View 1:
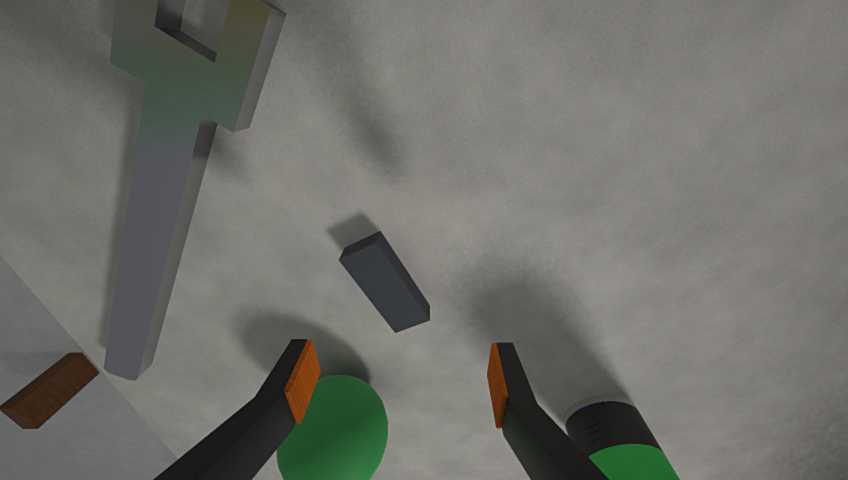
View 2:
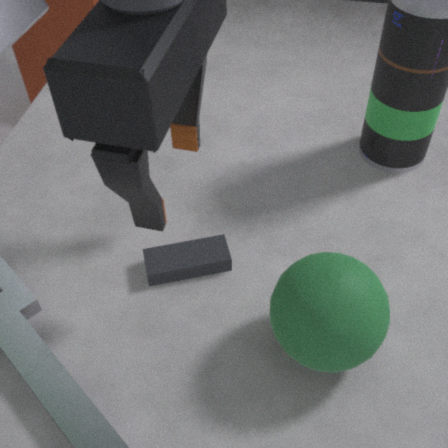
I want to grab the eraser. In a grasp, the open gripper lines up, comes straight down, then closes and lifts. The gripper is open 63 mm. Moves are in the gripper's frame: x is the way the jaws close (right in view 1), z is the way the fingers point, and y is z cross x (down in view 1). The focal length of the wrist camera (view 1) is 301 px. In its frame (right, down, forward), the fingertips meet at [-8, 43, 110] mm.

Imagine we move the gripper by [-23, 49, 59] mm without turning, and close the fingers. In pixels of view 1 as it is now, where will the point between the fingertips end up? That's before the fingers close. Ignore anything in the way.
[378, 331]

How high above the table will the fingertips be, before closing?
4 mm

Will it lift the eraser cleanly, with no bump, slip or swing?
No

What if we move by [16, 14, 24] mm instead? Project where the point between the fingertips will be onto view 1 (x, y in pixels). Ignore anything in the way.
[443, 334]

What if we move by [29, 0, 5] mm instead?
[479, 347]

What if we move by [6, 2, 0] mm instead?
[419, 361]

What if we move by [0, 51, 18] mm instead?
[410, 395]

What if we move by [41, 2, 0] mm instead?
[515, 362]

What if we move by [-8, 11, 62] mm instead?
[399, 279]

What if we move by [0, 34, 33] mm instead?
[410, 349]

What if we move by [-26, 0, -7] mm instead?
[324, 373]
